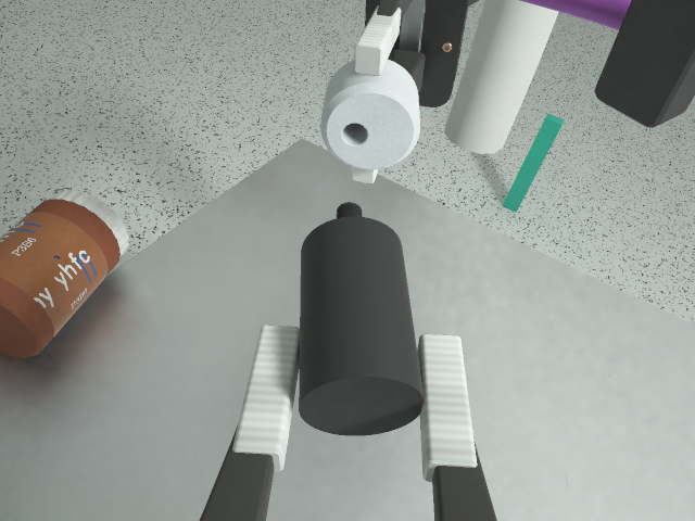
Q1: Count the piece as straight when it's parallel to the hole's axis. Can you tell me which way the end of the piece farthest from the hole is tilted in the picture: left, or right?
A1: Right
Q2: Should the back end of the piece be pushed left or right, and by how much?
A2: Left, 6°
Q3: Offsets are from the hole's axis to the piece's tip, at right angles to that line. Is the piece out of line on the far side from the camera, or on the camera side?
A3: On the far side from the camera, 4.5 mm.
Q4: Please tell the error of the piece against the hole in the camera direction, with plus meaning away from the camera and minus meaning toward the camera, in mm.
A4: +4.5 mm
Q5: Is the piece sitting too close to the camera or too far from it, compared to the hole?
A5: Too far
